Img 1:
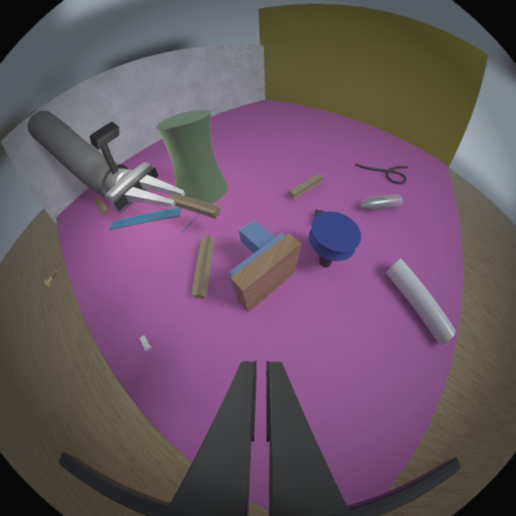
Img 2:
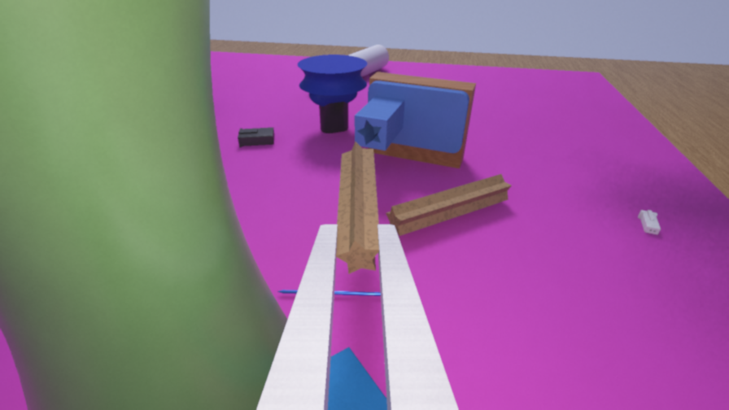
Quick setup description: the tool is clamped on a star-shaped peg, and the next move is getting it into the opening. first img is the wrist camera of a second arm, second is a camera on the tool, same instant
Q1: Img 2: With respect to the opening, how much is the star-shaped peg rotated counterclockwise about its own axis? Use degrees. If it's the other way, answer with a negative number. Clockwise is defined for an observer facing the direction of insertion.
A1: -8
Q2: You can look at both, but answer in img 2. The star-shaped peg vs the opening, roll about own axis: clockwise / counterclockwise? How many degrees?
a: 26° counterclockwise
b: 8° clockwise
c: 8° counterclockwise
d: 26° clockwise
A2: b
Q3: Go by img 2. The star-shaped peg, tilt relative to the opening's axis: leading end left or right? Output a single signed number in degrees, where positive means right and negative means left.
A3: -22
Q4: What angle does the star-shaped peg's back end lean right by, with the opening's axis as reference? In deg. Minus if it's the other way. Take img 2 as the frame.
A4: 22
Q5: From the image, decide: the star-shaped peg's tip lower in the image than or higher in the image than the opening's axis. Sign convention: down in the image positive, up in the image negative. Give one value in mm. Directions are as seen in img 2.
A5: -6.8
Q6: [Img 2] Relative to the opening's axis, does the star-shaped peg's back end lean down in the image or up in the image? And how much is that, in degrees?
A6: 0°
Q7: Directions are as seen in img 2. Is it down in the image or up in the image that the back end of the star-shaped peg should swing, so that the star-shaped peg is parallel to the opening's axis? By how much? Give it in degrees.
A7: 0°
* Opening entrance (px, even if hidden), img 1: [247, 231]
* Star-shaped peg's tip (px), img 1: [217, 211]
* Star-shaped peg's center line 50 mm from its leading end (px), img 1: [188, 203]
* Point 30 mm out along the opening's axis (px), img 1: [231, 218]
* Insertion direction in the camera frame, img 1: [0.66, 0.61, -0.43]
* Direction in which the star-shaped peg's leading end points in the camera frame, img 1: [0.89, 0.35, -0.28]
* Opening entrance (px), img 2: [370, 133]
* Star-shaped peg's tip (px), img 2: [358, 156]
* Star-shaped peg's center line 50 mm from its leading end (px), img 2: [358, 207]
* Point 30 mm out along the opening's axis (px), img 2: [352, 152]
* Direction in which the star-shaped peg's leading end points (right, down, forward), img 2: [0.00, -0.57, 0.82]
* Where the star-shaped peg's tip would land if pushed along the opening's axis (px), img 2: [384, 125]
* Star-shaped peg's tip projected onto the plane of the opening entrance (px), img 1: [239, 231]
